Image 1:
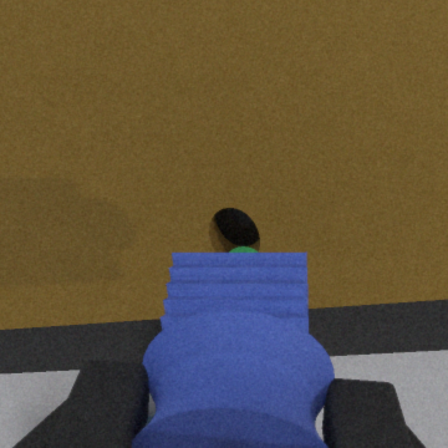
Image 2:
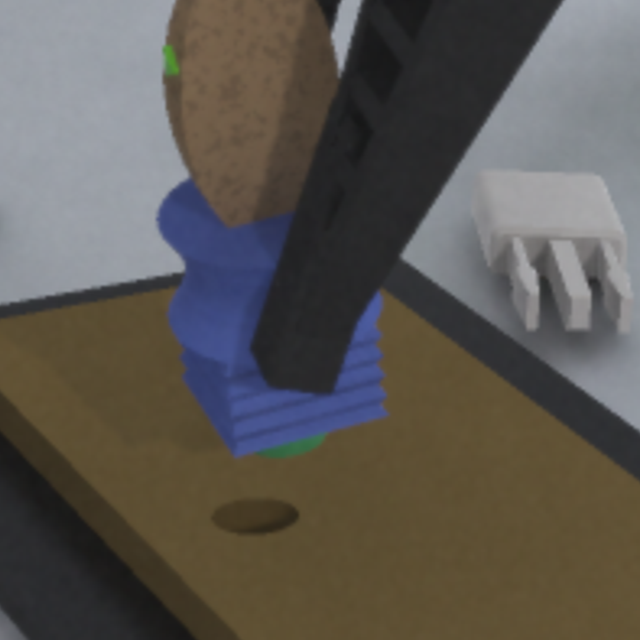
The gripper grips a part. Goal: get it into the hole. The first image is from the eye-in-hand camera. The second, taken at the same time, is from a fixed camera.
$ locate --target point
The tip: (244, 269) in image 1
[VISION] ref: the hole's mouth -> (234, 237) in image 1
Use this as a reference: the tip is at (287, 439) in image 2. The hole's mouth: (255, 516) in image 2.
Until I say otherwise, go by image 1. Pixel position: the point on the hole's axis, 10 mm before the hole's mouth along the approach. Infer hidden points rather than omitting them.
(225, 272)

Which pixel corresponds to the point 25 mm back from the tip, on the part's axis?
(235, 416)

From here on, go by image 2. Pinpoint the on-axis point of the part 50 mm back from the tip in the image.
(251, 84)

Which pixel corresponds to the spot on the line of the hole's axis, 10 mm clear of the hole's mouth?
(258, 444)

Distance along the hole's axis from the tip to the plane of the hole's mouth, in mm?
12.2 mm

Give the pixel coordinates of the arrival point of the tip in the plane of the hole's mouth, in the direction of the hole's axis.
(282, 528)

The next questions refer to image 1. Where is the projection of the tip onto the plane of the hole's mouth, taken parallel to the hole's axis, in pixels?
(254, 226)

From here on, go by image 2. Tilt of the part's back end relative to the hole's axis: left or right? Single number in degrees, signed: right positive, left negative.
-7

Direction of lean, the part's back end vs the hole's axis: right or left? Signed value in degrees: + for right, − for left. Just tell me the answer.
-7

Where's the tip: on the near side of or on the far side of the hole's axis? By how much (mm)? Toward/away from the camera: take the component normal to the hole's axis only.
near side, 2.3 mm

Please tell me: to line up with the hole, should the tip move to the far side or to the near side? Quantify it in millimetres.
far side, 2.3 mm

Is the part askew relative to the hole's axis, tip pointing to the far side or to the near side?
far side

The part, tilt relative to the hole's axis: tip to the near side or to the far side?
far side

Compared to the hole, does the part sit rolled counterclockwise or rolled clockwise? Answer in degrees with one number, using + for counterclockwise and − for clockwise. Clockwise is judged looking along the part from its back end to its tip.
-9

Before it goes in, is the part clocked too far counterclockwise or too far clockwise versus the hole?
clockwise

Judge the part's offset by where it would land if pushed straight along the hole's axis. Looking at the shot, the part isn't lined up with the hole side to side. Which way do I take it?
Left

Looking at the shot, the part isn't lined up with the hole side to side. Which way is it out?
Right

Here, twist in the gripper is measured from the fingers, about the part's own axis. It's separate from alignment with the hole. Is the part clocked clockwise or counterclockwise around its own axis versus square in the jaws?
counterclockwise

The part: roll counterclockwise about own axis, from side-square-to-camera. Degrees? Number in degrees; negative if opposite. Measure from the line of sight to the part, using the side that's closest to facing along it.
18

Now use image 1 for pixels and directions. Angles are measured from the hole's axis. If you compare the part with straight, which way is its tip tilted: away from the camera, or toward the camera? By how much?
Toward the camera, 9 degrees

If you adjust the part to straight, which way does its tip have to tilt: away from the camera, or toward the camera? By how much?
Away from the camera, 9 degrees
